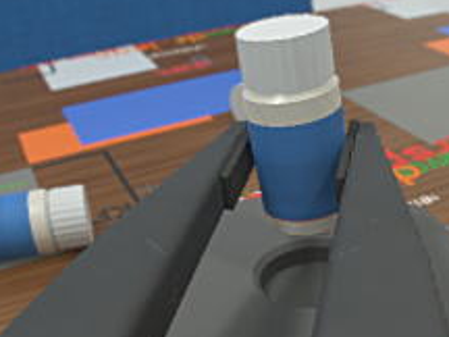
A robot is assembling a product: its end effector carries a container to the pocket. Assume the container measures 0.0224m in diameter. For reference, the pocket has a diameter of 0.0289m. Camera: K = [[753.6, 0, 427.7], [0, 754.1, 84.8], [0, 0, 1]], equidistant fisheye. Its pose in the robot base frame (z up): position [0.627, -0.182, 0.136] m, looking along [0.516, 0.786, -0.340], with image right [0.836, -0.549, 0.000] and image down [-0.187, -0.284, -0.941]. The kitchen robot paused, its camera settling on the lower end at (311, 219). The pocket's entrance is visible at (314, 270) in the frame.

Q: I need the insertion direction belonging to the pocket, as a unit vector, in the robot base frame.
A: [0.00, 0.00, -1.00]

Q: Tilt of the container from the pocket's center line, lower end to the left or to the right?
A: Right

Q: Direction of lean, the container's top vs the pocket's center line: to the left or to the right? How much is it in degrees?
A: Left, 5°

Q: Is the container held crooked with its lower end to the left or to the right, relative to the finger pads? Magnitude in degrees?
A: Right, 5°

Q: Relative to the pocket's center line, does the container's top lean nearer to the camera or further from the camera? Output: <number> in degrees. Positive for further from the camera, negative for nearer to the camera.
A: 1

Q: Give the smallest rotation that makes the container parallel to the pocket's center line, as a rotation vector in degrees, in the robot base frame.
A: [3, 4, 0]

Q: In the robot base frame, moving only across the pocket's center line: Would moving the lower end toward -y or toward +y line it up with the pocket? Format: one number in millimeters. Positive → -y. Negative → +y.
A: 1.4

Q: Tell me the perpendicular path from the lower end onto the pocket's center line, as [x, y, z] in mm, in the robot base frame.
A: [-1.0, -1.4, 0.0]

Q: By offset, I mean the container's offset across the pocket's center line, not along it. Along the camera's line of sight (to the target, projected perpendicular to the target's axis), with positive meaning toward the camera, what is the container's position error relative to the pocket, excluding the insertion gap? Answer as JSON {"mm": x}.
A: {"mm": -1.7}

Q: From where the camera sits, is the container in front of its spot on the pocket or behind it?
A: behind
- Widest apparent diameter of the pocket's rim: 113 px
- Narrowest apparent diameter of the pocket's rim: 62 px
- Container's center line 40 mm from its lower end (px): (287, 65)
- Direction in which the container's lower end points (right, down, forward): [0.08, 0.94, 0.33]
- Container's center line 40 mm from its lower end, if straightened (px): (301, 65)
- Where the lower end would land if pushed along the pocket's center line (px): (315, 267)
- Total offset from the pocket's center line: 1.7 mm
